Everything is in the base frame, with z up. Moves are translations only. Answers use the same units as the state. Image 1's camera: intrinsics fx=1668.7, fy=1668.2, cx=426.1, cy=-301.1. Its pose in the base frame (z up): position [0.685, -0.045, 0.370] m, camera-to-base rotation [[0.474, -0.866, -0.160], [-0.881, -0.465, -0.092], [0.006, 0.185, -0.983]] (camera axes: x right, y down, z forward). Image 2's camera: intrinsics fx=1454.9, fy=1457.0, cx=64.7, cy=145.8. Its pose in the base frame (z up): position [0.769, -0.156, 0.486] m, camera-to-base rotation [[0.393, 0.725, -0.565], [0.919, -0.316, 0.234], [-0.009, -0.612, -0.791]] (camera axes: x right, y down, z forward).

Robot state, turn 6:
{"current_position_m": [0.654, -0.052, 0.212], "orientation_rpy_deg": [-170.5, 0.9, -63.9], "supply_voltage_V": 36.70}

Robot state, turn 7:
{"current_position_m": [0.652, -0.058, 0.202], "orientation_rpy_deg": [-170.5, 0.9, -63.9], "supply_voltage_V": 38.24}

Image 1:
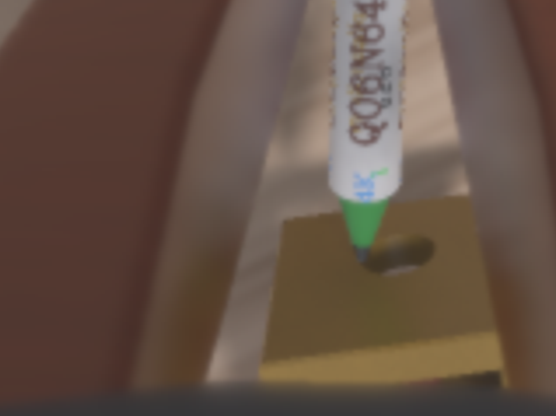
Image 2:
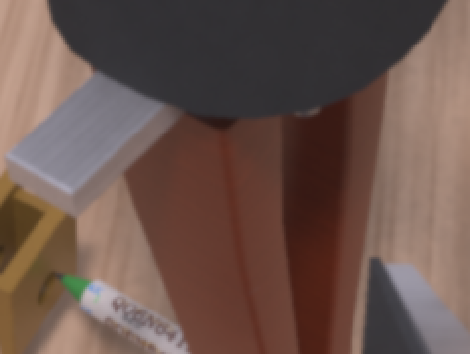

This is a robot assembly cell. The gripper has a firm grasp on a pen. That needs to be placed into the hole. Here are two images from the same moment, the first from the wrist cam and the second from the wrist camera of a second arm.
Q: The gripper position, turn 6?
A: [0.654, -0.052, 0.212]
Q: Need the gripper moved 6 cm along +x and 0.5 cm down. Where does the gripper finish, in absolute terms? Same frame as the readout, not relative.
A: [0.712, -0.058, 0.197]
